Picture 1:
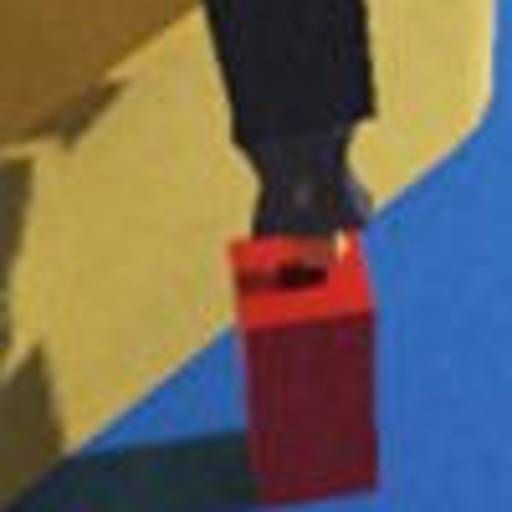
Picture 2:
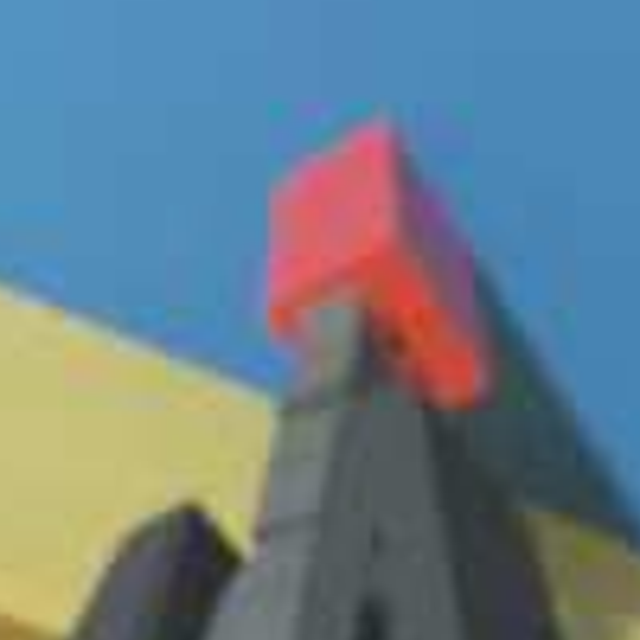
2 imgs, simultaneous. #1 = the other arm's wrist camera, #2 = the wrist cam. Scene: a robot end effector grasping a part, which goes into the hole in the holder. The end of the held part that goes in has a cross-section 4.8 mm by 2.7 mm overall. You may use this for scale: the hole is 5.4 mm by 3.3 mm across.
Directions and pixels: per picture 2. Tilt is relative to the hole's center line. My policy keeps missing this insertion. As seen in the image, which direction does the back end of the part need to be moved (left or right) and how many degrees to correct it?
Right, 5 degrees
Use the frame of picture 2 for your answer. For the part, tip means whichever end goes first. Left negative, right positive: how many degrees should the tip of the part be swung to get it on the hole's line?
-5°
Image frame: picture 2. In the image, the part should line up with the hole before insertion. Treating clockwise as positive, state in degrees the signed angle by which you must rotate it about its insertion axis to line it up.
-10°
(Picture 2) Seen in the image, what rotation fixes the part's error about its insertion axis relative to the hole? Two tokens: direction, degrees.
anticlockwise 10
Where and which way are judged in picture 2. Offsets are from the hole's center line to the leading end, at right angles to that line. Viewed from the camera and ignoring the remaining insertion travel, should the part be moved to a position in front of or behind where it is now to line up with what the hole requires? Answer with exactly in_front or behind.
behind
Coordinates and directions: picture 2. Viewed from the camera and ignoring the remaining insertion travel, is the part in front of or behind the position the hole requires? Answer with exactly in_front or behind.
in_front
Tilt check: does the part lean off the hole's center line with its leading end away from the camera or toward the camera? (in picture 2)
toward
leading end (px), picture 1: (320, 256)
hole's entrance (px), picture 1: (300, 274)
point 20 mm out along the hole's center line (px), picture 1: (292, 145)
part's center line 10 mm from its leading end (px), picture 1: (305, 182)
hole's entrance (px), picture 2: (379, 348)
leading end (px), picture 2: (367, 335)
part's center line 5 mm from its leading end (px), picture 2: (361, 370)
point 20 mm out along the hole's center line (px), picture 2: (383, 454)
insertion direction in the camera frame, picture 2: [-0.10, -0.40, 0.91]
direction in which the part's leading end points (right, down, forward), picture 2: [0.00, -0.54, 0.84]
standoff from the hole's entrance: 2.8 mm
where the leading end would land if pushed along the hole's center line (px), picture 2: (367, 322)
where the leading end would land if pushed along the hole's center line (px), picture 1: (321, 273)
